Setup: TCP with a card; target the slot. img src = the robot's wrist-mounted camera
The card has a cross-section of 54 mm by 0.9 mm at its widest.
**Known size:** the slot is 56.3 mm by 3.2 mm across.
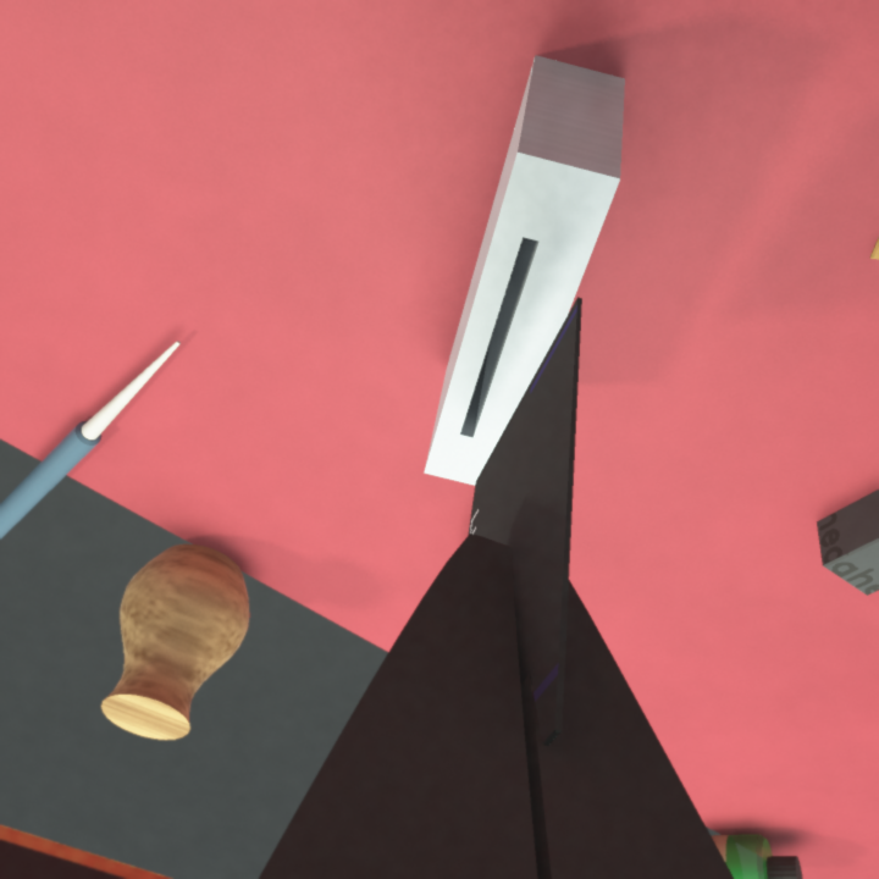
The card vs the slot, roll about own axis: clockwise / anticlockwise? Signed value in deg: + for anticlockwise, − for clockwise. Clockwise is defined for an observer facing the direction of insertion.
-7
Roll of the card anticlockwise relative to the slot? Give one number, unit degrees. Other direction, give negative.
-7
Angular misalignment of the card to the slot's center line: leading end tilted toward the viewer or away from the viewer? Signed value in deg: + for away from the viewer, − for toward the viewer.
+2
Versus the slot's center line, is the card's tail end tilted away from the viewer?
no
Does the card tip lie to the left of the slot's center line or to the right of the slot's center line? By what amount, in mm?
7.2 mm right
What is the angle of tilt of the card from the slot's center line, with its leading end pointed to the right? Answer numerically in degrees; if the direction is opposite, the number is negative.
-1
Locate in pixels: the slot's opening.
(495, 347)
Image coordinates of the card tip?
(523, 397)
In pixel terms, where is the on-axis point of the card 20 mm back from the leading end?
(516, 470)
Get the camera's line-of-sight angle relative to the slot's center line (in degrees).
42
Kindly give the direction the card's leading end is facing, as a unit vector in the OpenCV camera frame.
[0.13, -0.71, 0.70]
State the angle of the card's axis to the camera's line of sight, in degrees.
42
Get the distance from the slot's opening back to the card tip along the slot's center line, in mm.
12.9
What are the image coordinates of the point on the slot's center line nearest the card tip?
(488, 390)
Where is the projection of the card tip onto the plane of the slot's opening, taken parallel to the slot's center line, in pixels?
(529, 354)
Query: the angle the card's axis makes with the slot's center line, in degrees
2
